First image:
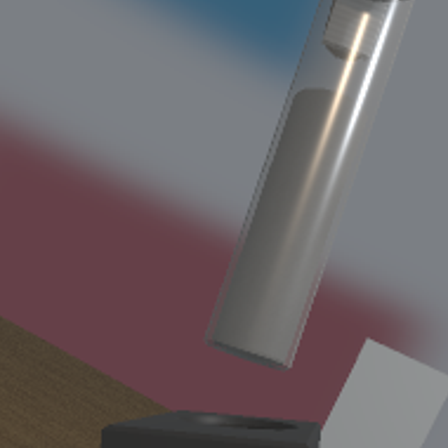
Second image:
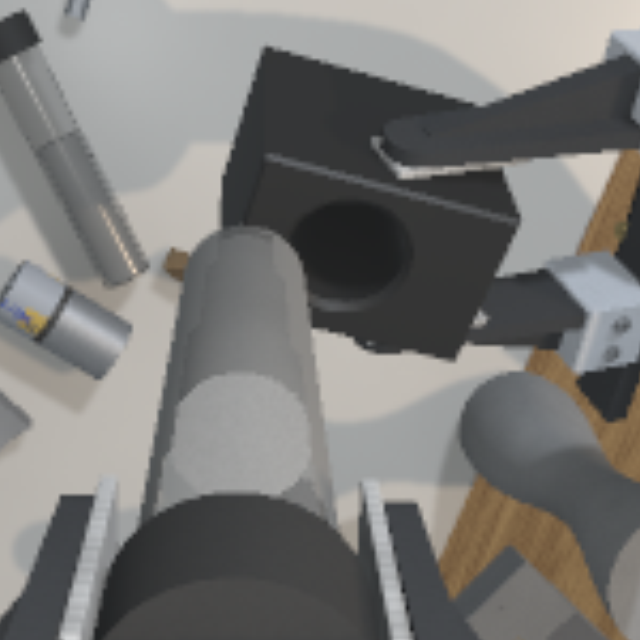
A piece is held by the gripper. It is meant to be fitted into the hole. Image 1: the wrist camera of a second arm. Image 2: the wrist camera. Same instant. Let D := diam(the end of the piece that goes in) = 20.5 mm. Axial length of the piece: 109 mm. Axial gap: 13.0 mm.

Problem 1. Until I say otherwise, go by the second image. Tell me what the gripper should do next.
Swing the piece's back end 15° to the far side, pivoting on its tip. Shift the piece 18.2 mm right and 4.3 mm to the far side. Then push it straight in.
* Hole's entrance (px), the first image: (237, 422)
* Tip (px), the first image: (245, 357)
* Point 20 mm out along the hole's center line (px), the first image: (244, 320)
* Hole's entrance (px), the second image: (346, 257)
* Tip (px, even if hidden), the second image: (243, 281)
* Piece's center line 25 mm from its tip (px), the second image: (242, 334)
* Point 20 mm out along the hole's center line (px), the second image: (354, 320)
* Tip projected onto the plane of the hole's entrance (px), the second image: (244, 241)
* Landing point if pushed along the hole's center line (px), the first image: (241, 415)
